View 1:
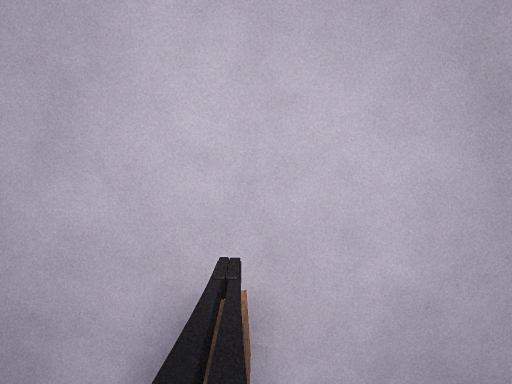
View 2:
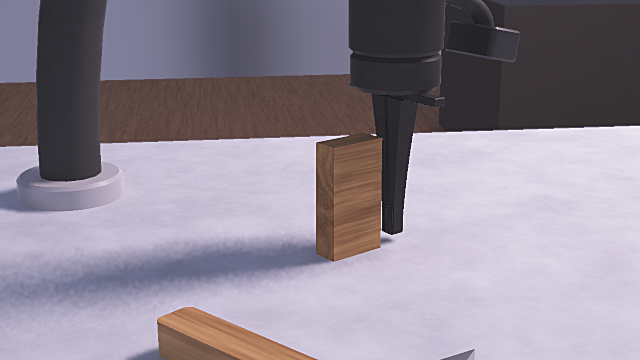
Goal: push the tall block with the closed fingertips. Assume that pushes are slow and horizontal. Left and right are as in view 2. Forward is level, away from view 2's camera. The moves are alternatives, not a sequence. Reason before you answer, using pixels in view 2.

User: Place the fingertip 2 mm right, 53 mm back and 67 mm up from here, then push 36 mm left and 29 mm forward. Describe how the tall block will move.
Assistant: Center of mass: (348, 196)
Path: (403, 164) to (348, 153)
The push is 73 mm up, and the edge of the base is 11 mm past the center of mass.
Tipping takes table friction over about 0.2, and most tables have more.
Answer: It starts to tip over.

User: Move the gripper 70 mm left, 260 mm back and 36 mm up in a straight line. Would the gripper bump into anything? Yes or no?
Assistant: Path of the gripper's tip: (392, 231) to (287, 345)
Height above the table: 6 mm to 42 mm
After 16 mm, a finger hits the tall block at (381, 137).
Answer: Yes

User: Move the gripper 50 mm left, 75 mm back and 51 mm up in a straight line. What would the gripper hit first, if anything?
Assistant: Path of the gripper's tip: (392, 231) to (326, 197)
Height above the table: 6 mm to 57 mm
After 15 mm, a finger hits the tall block at (382, 137).
Answer: The tall block
